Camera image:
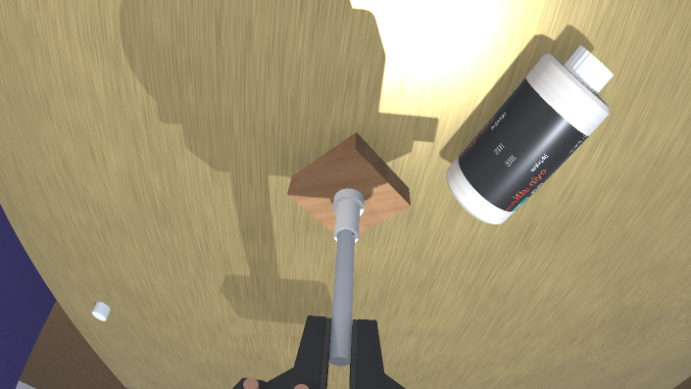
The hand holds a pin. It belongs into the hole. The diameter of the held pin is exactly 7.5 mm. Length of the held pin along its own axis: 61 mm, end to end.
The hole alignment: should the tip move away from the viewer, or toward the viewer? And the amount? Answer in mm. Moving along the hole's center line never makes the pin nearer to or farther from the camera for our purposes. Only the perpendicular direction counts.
Away, 9.9 mm
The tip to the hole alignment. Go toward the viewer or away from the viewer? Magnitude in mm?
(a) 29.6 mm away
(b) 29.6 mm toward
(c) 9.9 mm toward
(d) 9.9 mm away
d
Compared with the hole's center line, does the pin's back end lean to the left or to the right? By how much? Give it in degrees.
Right, 1 deg
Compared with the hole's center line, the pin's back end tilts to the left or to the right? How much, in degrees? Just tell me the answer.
Right, 1 deg
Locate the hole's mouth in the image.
(346, 237)
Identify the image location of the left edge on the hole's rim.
(336, 236)
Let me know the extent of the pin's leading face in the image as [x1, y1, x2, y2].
[341, 229, 351, 236]
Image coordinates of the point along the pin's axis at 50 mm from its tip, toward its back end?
(341, 334)
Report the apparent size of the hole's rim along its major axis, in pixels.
20 px
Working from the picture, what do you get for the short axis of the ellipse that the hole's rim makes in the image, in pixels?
13 px
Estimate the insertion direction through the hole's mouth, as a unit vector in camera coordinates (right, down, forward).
[0.00, -0.61, 0.79]
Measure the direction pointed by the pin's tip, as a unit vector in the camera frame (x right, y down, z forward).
[-0.01, -0.62, 0.78]
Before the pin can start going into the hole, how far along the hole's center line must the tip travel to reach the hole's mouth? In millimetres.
6.7 mm
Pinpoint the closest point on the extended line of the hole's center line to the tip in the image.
(345, 247)
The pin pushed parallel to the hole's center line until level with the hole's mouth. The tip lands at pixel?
(347, 222)
